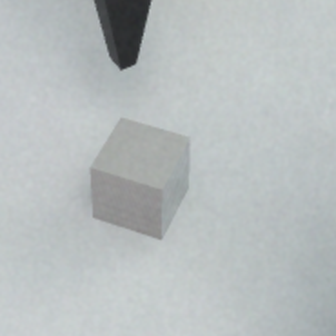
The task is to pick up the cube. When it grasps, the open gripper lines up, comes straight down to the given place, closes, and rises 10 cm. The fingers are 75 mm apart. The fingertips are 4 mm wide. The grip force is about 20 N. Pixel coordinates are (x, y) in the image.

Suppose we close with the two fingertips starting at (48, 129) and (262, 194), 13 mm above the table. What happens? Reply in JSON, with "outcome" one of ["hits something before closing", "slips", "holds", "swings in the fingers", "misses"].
{"outcome": "holds"}
